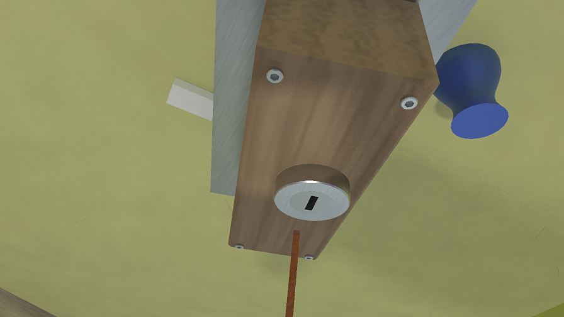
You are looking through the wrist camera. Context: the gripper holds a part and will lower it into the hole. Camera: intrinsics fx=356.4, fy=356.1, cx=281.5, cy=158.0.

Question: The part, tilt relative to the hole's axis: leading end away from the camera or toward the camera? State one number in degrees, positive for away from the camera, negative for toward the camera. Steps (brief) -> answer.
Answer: If it were straight, the part would be seen about 64° from end-on
It's seen about 66° from end-on
Its tail end leans 66 - 64 = 2° away from the camera, so its leading end points toward the camera
Answer: -2
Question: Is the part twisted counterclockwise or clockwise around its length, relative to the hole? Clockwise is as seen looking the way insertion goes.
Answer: Counterclockwise
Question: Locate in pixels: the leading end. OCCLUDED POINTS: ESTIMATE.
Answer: (296, 232)
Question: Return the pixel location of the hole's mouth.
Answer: (311, 203)
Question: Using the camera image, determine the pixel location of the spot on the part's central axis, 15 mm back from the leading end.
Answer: (292, 280)
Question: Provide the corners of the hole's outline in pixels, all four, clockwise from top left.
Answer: (311, 195), (318, 196), (311, 210), (304, 209)
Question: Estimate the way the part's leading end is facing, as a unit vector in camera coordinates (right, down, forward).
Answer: [0.11, -0.81, 0.57]
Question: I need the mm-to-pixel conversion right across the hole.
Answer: 3.0
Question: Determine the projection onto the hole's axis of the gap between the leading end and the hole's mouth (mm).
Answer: 11.2
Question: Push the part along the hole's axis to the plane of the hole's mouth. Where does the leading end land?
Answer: (299, 201)
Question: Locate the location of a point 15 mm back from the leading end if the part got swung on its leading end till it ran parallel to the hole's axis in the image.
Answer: (293, 279)
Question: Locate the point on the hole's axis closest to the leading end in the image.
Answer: (310, 234)
